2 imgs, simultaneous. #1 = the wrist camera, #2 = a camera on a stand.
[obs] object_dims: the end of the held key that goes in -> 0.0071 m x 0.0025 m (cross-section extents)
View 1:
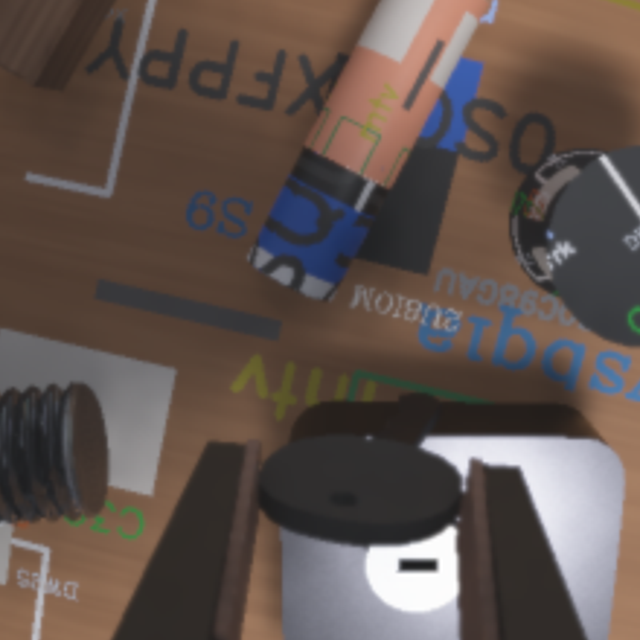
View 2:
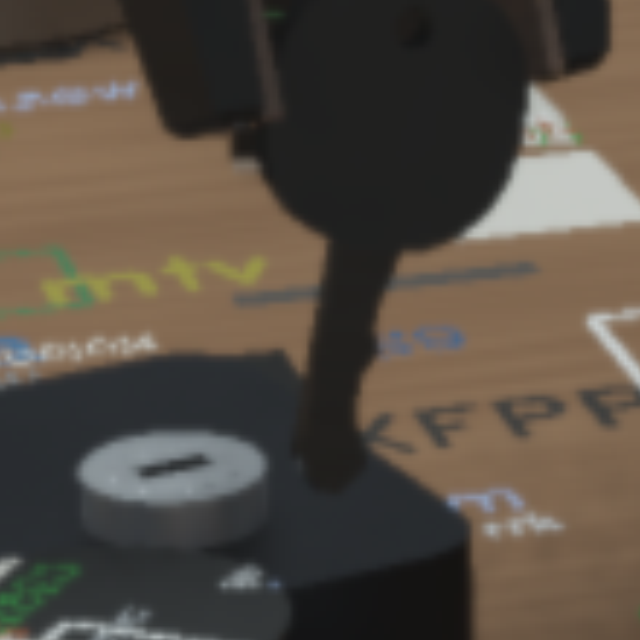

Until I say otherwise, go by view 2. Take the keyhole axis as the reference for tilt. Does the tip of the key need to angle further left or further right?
Further right

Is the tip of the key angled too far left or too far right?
Too far left

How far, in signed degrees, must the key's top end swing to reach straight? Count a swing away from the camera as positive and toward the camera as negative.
-12°

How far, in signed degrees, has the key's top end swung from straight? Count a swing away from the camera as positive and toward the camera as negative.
+12°

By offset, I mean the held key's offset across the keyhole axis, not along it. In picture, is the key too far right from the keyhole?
Yes

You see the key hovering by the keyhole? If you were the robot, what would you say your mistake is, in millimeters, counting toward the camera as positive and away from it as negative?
+30.1 mm
